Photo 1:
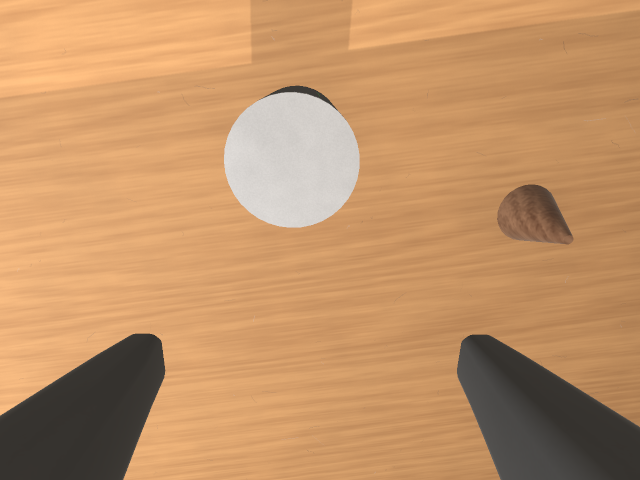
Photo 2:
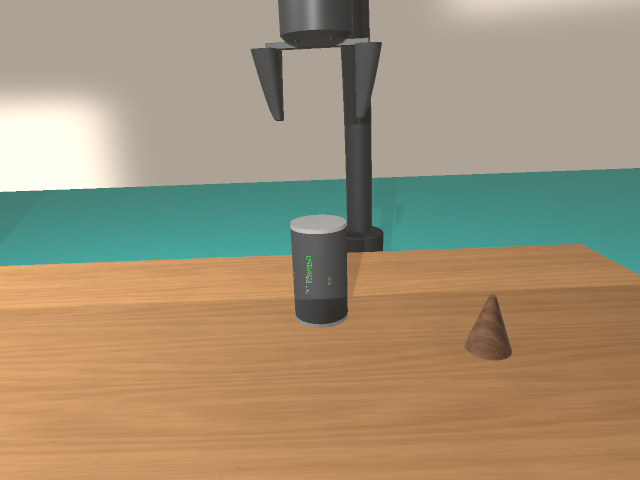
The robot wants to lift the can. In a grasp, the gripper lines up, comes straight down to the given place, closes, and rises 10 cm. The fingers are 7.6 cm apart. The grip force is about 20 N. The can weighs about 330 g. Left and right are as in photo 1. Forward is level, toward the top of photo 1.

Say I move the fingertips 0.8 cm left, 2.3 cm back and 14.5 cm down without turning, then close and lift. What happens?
The fingers miss it, and close on air.

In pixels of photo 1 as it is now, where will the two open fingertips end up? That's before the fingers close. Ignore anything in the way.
[231, 238] and [360, 240]

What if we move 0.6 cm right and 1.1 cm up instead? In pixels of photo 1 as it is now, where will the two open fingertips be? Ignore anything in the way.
[176, 384] and [499, 384]
